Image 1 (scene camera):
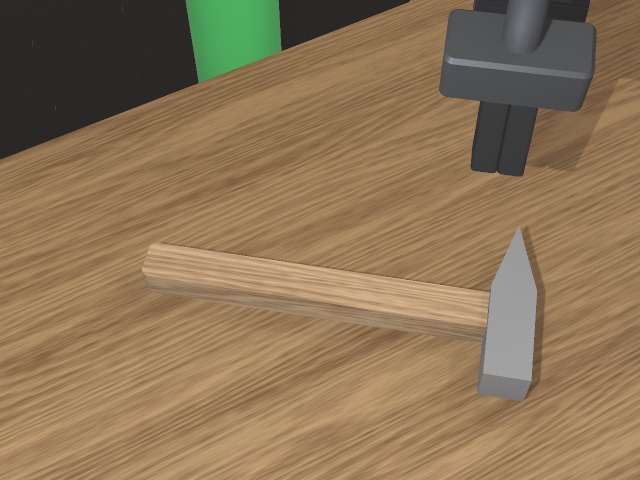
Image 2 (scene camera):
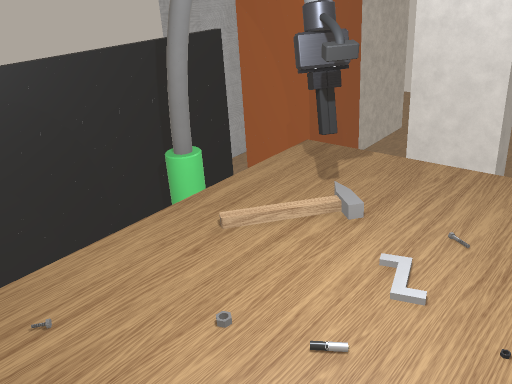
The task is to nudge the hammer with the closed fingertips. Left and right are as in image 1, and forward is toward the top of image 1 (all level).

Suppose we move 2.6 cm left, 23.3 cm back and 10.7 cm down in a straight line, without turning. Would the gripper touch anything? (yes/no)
no
